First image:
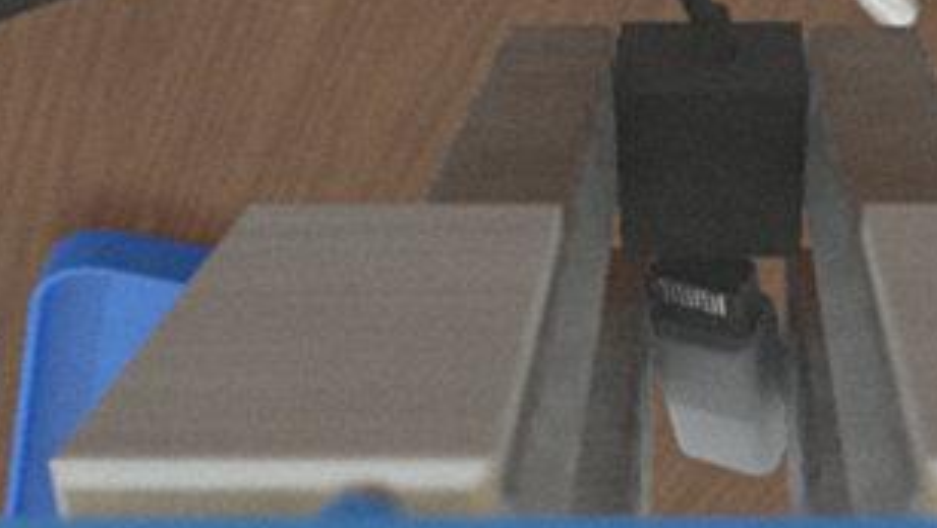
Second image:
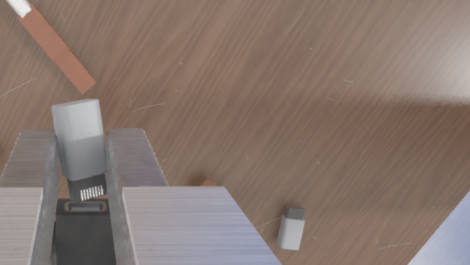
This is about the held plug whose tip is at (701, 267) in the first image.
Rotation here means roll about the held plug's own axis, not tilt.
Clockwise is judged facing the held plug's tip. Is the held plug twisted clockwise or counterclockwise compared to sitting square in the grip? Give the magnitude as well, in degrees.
clockwise, 25°
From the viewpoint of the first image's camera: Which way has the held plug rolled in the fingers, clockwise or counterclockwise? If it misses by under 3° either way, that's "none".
clockwise
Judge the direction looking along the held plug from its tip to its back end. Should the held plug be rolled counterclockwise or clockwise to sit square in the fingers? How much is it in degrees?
counterclockwise, 25°
